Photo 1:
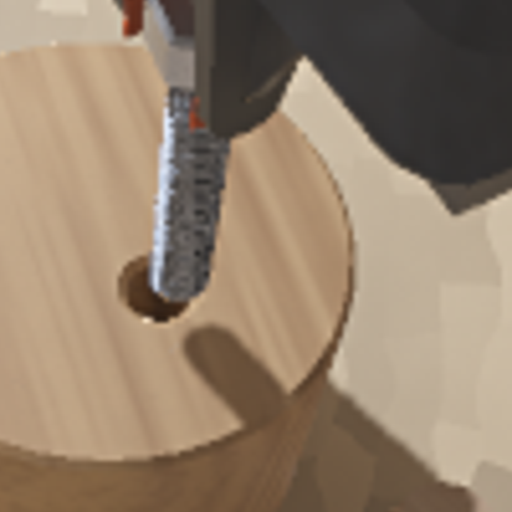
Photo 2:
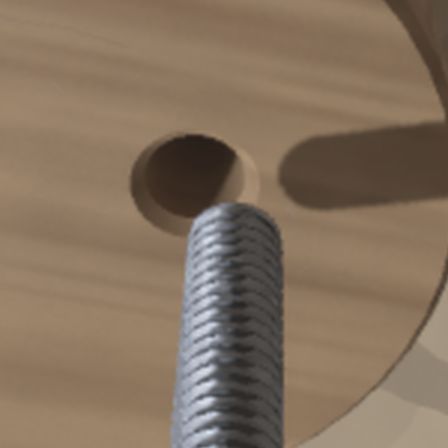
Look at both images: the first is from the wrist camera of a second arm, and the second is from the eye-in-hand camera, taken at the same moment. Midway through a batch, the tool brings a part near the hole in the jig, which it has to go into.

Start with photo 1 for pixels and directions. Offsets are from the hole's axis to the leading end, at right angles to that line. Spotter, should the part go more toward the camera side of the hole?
No

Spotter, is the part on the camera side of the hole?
Yes

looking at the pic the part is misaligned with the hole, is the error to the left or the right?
to the right

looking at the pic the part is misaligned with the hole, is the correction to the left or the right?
to the left

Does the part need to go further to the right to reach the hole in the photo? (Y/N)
N

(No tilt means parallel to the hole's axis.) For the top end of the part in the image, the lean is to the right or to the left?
left
